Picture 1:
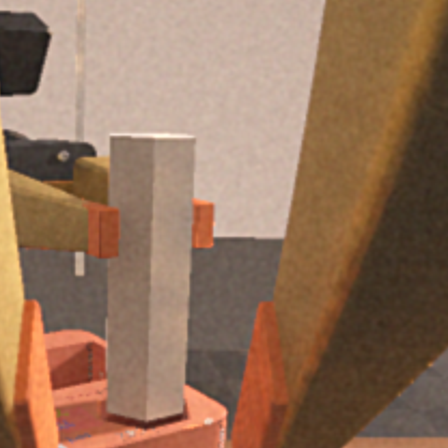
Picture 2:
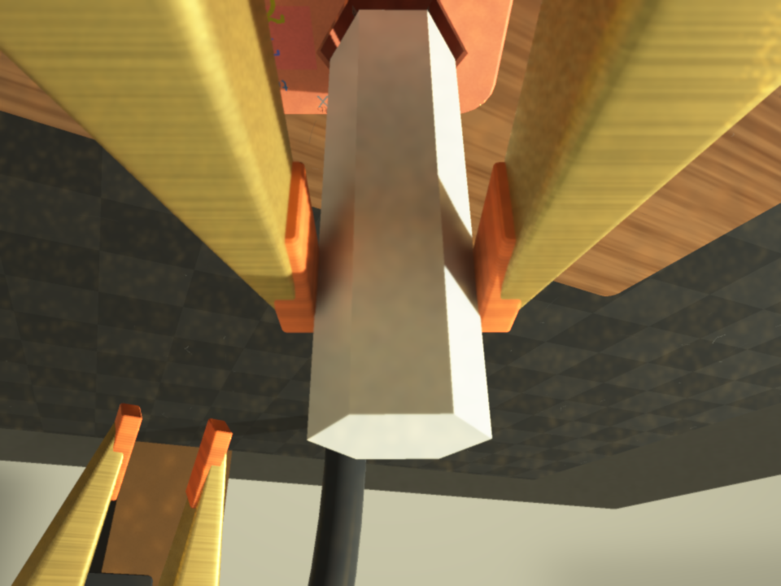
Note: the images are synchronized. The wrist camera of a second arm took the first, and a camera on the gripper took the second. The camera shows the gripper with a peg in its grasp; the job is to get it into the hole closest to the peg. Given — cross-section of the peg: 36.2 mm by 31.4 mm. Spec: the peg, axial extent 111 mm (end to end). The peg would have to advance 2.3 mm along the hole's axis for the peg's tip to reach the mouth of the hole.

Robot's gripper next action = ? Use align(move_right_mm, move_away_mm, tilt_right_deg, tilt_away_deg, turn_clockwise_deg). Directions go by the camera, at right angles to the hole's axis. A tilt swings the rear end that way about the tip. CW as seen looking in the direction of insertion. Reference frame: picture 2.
align(-0.1, -0.4, 0, 0, 0)
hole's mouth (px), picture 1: [143, 408]
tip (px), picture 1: [143, 403]
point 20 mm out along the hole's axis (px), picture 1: [144, 363]
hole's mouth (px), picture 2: [392, 53]
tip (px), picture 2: [392, 59]
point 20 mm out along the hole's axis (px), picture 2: [392, 101]
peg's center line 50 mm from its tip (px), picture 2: [395, 194]
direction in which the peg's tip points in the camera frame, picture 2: [-0.01, -0.87, 0.49]
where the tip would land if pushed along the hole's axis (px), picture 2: [392, 54]
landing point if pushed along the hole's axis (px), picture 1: [143, 408]
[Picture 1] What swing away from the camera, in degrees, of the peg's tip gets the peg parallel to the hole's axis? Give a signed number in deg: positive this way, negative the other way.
0
